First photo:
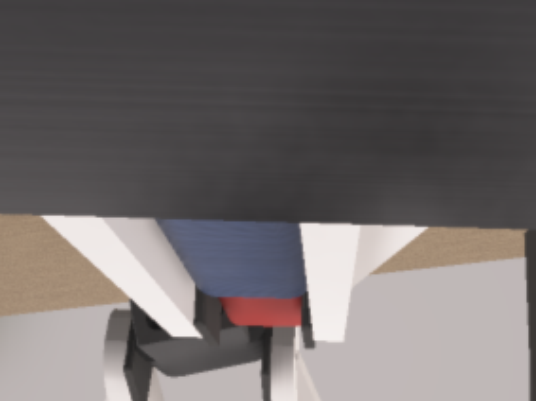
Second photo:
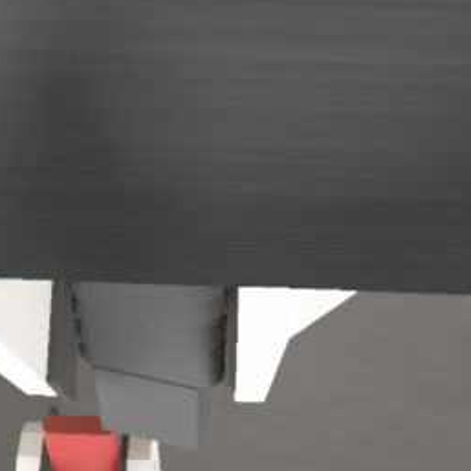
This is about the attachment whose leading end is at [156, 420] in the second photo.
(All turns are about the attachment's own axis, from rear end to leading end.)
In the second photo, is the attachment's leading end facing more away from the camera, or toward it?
away

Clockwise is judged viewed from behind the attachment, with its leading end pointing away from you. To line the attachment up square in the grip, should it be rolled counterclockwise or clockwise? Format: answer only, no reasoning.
counterclockwise

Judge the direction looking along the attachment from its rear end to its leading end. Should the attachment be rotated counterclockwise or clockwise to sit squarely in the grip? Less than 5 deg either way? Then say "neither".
counterclockwise
